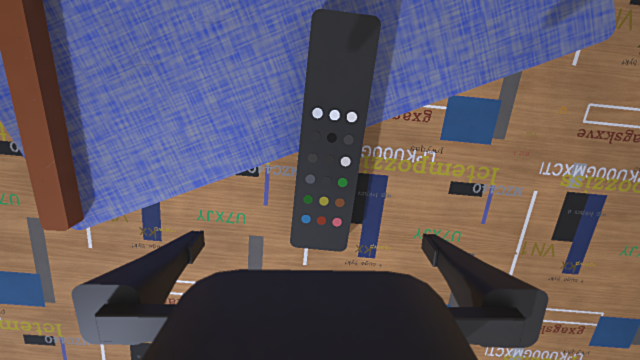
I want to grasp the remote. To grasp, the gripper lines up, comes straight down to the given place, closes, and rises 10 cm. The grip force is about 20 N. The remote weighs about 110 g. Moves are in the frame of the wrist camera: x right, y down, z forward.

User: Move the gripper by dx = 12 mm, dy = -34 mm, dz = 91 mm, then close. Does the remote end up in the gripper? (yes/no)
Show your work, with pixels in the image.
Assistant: Open fingertips: [262, 172] and [400, 174]
Their height above the table: 8 mm
Way in: clear.
The fingers overlap it by 10 mm from their tips.
Width at the pads: 45 mm
Once gripped, the pads press on it head-on.
Weight: about 110 g
Center of mass: [330, 141], 26 mm horizontally from the middle of where it's gripped
The pads can hold that.
Answer: yes

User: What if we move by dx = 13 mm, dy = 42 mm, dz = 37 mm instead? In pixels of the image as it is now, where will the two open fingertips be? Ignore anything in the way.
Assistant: [249, 296] and [424, 298]

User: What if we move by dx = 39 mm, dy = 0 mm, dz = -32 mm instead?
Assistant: [277, 252] and [548, 256]

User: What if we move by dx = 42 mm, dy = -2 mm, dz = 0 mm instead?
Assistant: [292, 232] and [508, 235]

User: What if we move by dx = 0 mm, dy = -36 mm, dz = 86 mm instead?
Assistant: [245, 168] and [385, 171]

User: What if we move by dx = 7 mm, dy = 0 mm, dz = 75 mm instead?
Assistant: [251, 218] and [398, 221]

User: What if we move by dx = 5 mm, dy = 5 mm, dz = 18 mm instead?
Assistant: [225, 241] and [420, 244]

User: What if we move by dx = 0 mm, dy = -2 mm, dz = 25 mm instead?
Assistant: [220, 225] and [407, 228]

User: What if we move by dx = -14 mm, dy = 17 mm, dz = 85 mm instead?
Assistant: [227, 239] and [368, 241]
